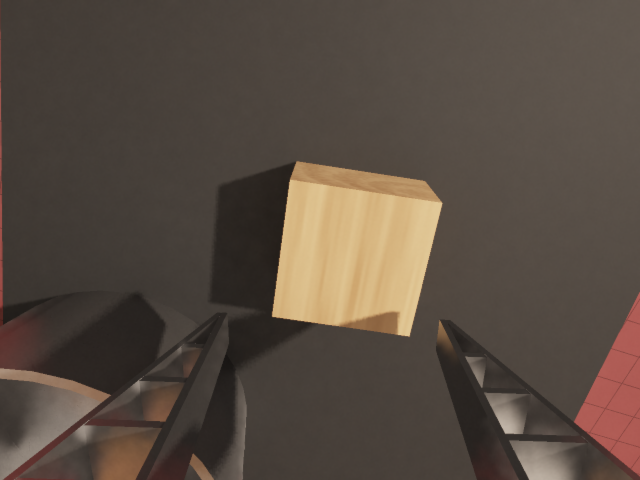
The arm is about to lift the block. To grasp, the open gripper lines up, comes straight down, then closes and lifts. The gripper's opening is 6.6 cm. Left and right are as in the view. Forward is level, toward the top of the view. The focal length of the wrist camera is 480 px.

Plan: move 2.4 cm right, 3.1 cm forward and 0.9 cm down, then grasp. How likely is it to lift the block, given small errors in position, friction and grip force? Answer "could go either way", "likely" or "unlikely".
unlikely

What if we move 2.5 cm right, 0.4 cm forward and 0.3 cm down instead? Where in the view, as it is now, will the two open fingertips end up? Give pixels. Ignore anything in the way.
(308, 313) and (517, 320)

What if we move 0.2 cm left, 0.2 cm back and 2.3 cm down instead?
(236, 300) and (419, 306)

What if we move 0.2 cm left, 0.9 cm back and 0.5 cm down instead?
(226, 345) and (425, 351)

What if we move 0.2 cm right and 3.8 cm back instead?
(240, 424) and (433, 431)

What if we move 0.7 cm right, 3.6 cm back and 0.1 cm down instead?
(254, 419) and (447, 425)

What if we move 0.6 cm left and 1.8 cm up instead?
(195, 360) and (430, 368)
